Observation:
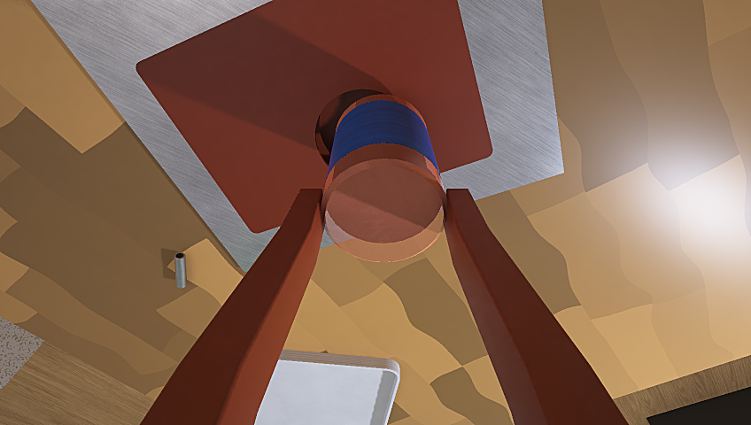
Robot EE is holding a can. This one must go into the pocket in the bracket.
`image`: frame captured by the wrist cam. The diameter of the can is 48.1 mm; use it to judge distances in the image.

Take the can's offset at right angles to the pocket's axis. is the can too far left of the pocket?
no
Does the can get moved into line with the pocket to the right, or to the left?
left
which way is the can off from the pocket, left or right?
right
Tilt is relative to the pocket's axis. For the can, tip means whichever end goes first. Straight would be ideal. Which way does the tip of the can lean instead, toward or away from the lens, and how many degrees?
Toward the lens, 2°
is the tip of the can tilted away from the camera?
no
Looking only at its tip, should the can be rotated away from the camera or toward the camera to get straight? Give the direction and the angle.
Away from the camera, 2°
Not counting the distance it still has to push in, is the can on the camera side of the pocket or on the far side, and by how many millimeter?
On the camera side, 3.9 mm.
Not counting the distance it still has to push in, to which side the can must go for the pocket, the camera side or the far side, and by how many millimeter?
To the far side, 3.9 mm.
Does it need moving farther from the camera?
Yes.
